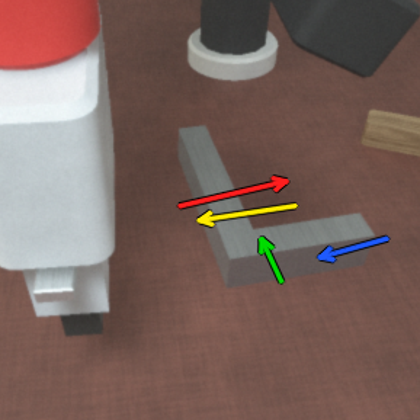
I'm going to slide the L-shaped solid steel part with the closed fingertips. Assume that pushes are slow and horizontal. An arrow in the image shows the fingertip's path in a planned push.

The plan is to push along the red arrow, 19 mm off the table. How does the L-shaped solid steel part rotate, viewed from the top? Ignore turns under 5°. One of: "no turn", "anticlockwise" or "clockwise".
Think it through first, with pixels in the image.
The push goes from [180, 206] to [285, 181].
In the image, it goes mostly right.
The center of mass is at [244, 213]. Projected to the push's height, it's at [245, 208].
The push's line passes above the center of mass.
Pushing right, above the center of mass, turns it clockwise.
Answer: clockwise
